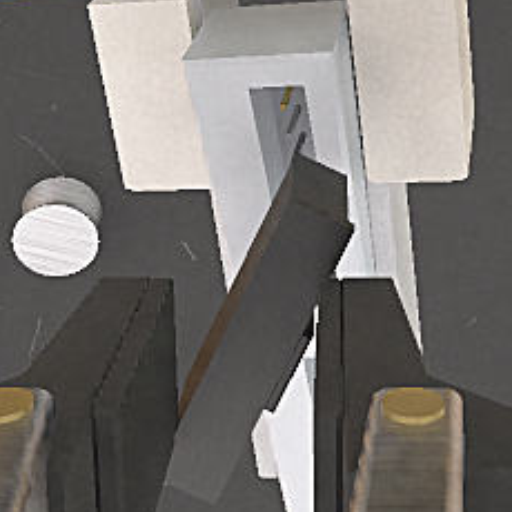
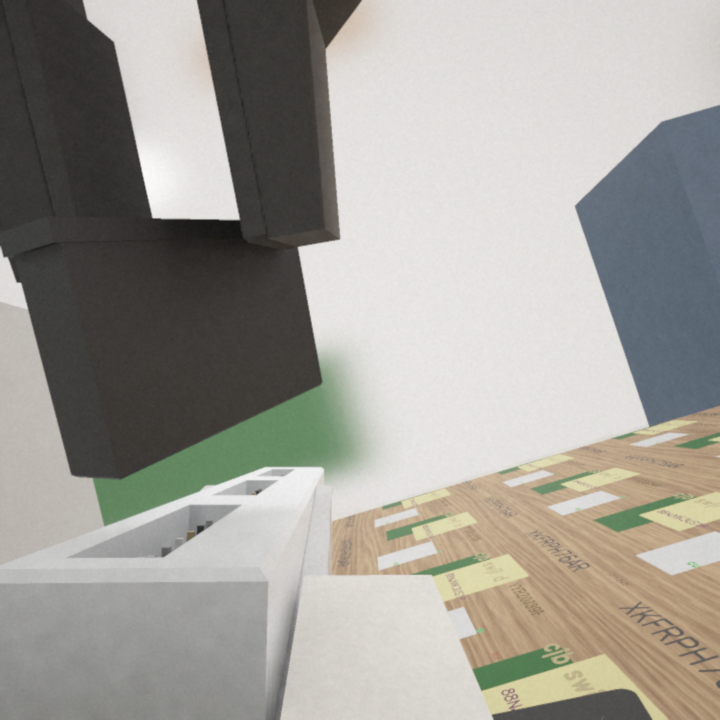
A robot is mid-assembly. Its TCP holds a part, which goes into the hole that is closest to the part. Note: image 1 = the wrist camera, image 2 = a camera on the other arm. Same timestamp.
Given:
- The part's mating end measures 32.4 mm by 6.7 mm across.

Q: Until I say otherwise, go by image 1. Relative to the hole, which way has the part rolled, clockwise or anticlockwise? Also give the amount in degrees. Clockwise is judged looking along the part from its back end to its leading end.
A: Clockwise, 32°
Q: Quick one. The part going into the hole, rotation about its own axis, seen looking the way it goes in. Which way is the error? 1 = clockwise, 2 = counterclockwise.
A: 1
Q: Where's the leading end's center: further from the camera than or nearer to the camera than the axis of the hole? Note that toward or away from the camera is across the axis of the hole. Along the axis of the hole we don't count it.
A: Further
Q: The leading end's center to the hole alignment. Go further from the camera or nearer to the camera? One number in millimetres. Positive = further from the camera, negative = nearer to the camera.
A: -5.4
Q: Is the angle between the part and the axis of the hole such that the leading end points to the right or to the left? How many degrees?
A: Left, 3°
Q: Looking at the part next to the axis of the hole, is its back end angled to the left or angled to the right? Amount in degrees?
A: Right, 3°
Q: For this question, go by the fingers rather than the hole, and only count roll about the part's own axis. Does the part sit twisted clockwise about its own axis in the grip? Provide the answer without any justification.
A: Yes
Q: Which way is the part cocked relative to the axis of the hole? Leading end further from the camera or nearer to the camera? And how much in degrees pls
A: Further, 20°
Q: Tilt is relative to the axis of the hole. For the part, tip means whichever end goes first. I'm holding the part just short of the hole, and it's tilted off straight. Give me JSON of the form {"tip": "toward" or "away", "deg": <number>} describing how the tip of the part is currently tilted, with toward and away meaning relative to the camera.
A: {"tip": "away", "deg": 20}
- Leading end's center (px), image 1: (265,277)
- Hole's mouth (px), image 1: (296,197)
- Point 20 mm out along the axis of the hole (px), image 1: (265,299)
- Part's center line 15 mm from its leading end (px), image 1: (256,328)
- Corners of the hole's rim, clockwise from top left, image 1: (248,88), (303,85), (339,295), (290,295)
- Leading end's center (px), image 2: (222,422)
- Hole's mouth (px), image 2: (180,523)
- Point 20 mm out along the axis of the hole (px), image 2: (190,330)
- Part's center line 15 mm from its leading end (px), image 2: (194,290)
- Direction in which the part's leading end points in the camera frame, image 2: [0.16, 0.97, 0.15]
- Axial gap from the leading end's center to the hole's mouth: 10.4 mm
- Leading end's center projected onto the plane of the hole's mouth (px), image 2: (218,516)
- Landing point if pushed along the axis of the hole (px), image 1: (281,226)
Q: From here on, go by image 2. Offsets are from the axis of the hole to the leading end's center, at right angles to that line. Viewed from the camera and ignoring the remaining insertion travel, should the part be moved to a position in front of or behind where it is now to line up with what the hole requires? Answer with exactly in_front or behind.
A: in_front
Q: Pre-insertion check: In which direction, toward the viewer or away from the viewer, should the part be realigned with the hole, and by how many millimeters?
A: Toward the viewer, 3.9 mm
